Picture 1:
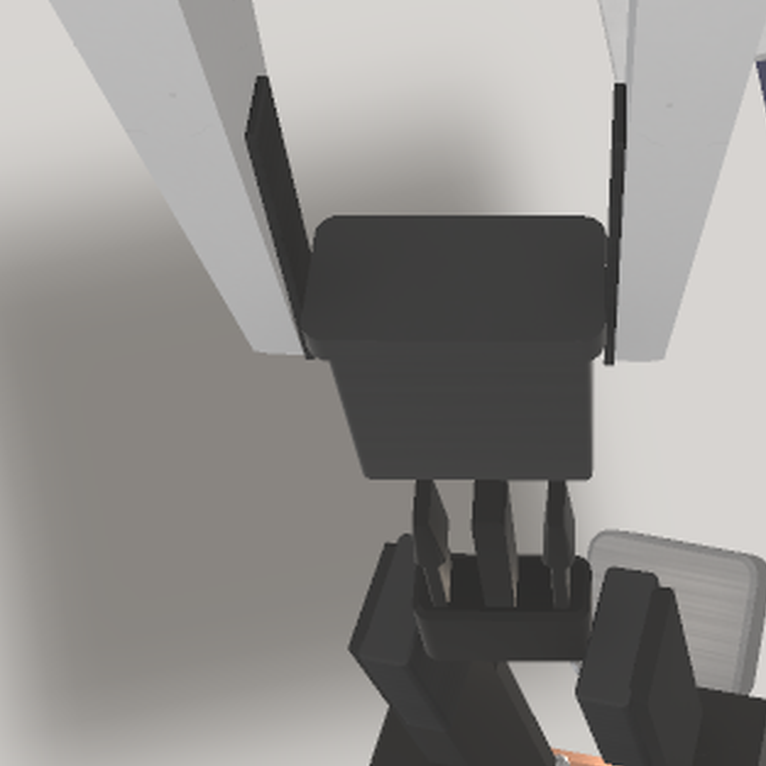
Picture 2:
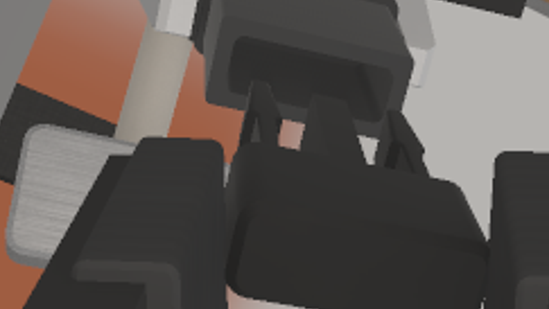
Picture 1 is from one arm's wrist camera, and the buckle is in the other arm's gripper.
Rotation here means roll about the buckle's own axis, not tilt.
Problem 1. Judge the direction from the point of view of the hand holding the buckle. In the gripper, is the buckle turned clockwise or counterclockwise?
clockwise
